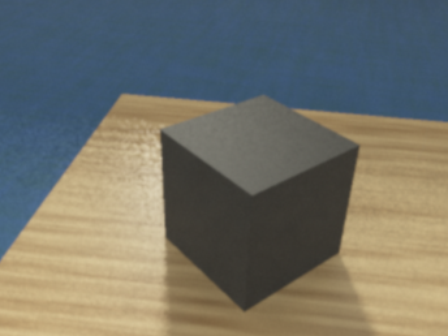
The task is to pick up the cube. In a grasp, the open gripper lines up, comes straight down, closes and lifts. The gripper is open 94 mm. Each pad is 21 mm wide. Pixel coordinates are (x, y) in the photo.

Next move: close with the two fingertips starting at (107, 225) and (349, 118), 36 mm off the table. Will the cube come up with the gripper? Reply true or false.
true
